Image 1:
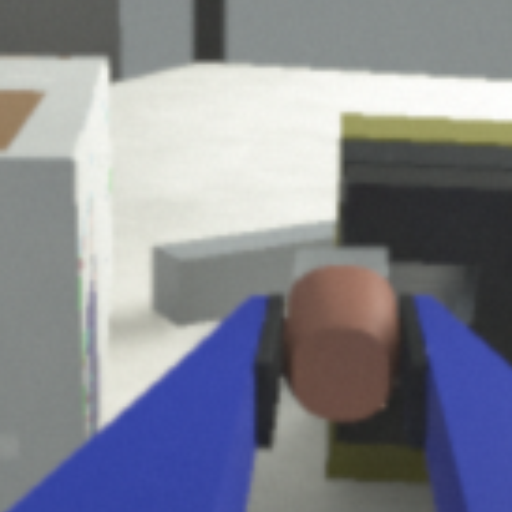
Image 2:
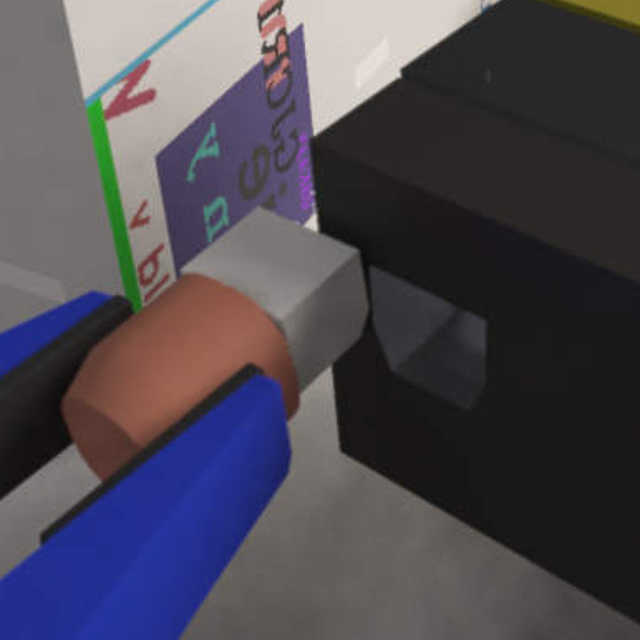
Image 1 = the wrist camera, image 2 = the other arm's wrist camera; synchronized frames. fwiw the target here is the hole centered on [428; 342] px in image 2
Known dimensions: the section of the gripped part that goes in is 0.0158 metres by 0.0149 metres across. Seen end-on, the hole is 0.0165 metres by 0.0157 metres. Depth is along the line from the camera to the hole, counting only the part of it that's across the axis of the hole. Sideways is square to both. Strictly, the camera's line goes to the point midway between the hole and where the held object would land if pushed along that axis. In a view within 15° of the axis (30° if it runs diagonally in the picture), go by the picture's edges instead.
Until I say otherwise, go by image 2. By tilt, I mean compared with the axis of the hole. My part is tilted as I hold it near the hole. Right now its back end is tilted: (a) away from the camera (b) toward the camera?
a
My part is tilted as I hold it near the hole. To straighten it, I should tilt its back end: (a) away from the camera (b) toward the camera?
b
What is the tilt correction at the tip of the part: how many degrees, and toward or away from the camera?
3° away from the camera
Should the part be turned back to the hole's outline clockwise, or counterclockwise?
clockwise
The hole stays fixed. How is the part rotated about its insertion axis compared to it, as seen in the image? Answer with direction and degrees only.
counterclockwise 2 degrees
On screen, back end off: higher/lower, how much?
Lower, 2°
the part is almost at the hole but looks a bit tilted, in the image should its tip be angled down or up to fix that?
its tip should be angled down.
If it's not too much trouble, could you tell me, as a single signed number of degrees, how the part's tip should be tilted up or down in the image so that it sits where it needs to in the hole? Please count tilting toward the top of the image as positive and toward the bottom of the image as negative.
-2°
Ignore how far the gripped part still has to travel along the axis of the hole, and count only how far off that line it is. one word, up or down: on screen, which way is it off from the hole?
up
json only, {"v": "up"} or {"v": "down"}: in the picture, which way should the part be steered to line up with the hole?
{"v": "down"}
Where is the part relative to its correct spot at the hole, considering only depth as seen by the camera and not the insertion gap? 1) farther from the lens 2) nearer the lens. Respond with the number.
1
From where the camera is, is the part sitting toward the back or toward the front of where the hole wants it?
back
